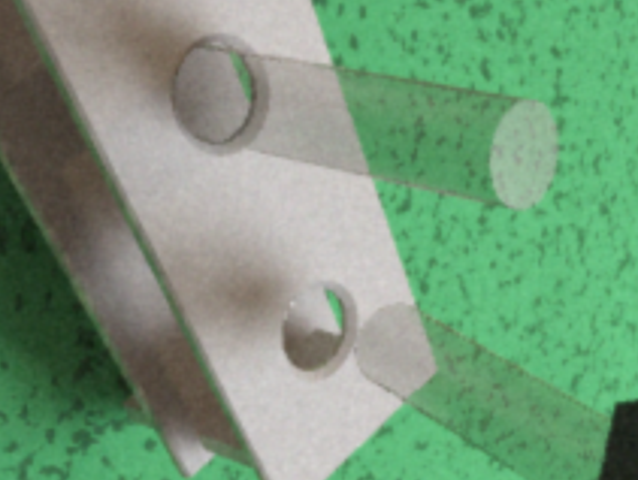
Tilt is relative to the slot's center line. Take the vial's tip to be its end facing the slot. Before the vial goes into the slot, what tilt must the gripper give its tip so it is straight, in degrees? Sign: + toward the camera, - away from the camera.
+5°
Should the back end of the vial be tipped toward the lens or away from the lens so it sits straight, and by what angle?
Away from the lens, 5°
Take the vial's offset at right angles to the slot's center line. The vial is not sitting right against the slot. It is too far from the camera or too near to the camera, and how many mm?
Too near to the camera, by 1 mm.
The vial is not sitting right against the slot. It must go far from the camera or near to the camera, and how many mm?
Far from the camera, by 1 mm.
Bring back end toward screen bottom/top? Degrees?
Toward screen top, 10°
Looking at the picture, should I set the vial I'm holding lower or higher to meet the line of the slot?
lower
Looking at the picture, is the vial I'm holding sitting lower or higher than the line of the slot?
higher
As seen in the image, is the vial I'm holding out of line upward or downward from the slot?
upward
